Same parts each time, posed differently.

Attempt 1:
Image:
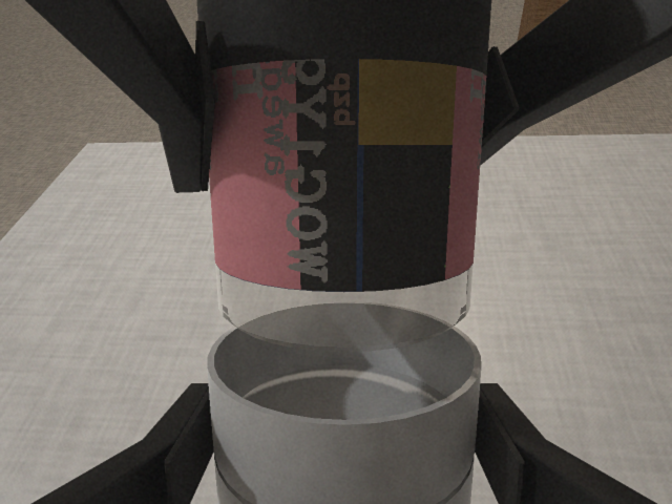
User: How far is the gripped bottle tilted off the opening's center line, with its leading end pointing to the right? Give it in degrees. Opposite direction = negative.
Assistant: 0
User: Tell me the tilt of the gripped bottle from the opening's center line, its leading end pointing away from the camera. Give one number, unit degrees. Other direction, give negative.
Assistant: 0
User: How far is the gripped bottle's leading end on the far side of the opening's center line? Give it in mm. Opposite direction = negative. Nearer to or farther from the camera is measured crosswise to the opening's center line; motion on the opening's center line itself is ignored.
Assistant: 0
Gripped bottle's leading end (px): [344, 301]
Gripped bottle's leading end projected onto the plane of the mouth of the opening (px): [344, 345]

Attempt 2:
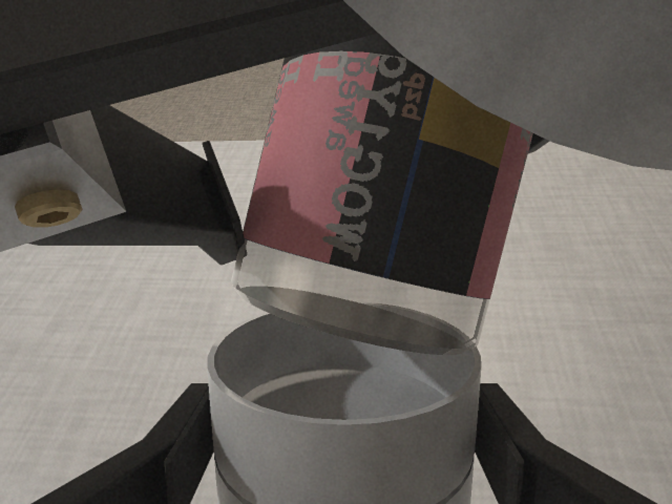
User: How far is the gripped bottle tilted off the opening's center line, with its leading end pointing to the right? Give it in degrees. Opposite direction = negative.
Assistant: -14
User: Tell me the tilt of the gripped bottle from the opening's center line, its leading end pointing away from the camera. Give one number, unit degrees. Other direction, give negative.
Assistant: -12
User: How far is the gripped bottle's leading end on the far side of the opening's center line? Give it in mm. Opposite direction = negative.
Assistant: -2
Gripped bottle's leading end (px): [352, 315]
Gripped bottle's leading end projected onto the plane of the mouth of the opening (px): [352, 349]

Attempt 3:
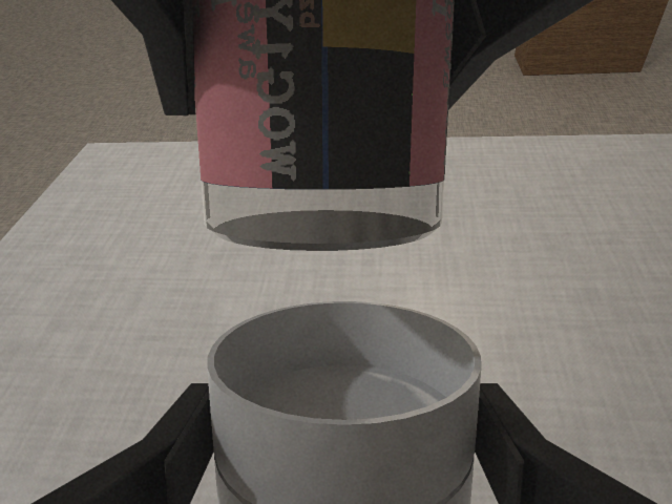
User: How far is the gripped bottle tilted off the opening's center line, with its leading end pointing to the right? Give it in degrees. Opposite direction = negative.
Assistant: 0
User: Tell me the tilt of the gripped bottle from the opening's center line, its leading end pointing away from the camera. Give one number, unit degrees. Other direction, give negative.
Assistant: 0
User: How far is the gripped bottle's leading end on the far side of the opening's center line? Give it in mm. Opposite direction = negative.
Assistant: 11
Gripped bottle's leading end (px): [324, 225]
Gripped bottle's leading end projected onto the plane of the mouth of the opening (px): [325, 328]

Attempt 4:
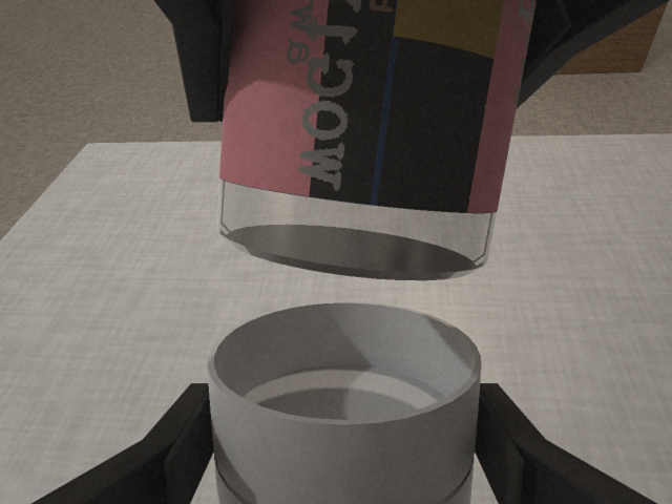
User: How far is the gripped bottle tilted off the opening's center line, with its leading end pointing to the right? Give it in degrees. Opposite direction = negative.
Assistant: -7
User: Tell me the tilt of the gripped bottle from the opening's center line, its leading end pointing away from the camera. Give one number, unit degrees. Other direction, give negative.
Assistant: -2
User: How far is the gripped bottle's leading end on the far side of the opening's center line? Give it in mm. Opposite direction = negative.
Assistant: -5
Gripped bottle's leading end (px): [351, 246]
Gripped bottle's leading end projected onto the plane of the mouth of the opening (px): [350, 354]

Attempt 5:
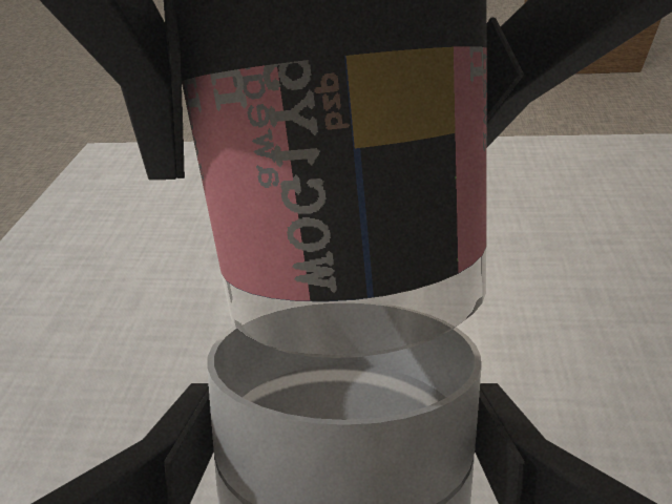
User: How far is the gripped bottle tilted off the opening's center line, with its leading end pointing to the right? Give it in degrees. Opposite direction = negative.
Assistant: 6
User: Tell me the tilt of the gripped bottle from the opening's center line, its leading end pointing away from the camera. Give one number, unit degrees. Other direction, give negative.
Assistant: 6
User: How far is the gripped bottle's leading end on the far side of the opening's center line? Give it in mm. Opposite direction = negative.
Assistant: -2
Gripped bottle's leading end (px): [356, 294]
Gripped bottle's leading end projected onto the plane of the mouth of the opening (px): [356, 348]
